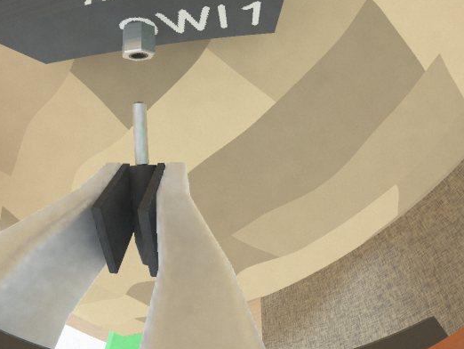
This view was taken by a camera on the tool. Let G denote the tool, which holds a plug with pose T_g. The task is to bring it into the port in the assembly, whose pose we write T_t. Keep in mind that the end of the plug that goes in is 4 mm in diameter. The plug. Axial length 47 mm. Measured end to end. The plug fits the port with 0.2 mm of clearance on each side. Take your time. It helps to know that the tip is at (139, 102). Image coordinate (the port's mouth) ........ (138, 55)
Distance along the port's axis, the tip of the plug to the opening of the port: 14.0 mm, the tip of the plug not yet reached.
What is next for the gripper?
It's lined up and straight, so slide it straight in.
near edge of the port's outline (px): (138, 53)
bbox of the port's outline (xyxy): [131, 53, 145, 58]
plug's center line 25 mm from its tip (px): (144, 190)
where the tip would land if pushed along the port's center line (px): (138, 55)
